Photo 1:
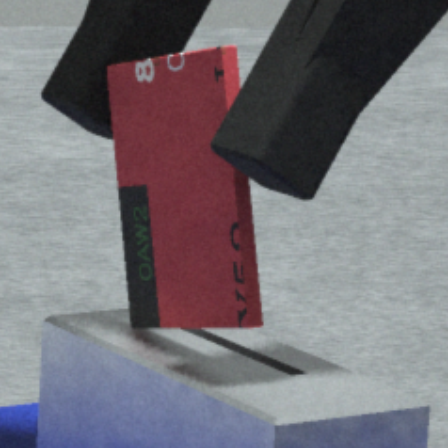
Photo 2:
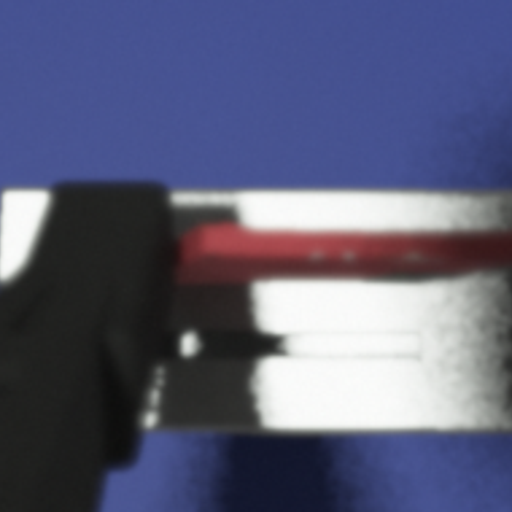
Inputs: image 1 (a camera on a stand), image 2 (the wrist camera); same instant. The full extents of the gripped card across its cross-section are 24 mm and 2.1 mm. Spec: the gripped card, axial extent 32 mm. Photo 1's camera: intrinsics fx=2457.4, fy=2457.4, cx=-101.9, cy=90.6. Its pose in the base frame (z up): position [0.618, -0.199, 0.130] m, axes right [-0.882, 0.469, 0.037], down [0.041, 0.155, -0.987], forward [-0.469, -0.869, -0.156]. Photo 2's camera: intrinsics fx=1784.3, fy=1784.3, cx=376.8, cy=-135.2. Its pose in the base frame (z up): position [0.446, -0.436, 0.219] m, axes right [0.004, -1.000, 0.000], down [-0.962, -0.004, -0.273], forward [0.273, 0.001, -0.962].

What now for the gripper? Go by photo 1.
Swing the gripped card's back end 9° right and 11° closer to the camera, pivoting on its leading end. Move the gripped card 5.1 mm right and 3.5 mm farther from the camera. Then slide it straight in.
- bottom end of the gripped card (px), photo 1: (194, 327)
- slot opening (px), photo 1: (237, 348)
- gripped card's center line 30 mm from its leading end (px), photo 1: (170, 72)
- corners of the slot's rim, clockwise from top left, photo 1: (170, 324), (187, 322), (308, 373), (291, 375)
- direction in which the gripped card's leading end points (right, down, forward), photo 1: [0.09, 0.99, -0.05]
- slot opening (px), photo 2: (284, 345)
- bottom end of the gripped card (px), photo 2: (285, 271)
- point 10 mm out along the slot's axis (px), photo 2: (278, 343)
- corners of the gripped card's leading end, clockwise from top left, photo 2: (148, 257), (417, 261), (417, 285), (147, 282)
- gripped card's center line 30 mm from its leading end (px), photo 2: (365, 244)
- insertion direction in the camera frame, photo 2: [0.00, 0.27, 0.96]
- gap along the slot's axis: 3.0 mm
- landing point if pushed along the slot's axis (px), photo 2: (286, 273)
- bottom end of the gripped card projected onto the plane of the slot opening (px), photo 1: (193, 352)

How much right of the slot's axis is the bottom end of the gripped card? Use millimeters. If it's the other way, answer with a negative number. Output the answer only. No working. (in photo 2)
0.2
